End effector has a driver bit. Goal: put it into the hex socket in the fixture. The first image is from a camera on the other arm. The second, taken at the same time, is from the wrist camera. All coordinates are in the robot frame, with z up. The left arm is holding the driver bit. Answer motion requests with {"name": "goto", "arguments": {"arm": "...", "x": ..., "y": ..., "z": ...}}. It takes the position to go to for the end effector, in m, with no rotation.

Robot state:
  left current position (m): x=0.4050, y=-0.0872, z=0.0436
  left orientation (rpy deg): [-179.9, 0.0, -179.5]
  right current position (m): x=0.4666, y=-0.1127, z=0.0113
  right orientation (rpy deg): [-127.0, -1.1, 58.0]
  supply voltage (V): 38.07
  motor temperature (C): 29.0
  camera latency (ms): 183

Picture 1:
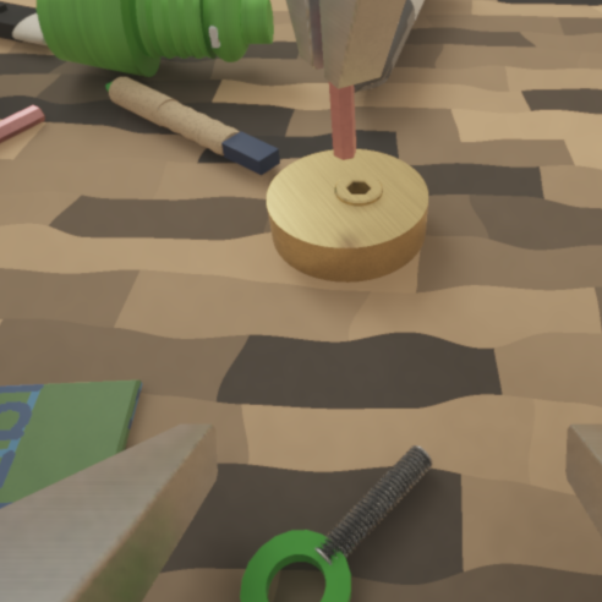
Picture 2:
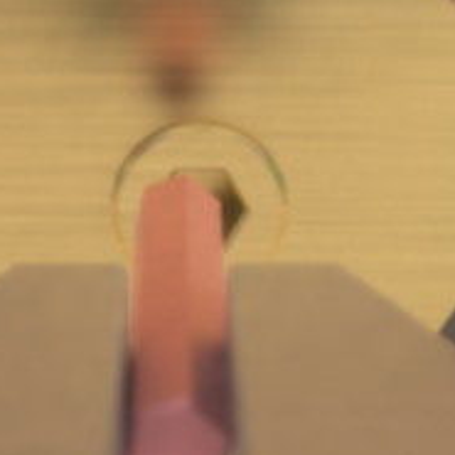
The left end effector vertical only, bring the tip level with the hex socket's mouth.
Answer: {"name": "goto", "arguments": {"arm": "left", "x": 0.4050, "y": -0.0872, "z": 0.0322}}
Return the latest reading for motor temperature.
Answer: 29.0 C
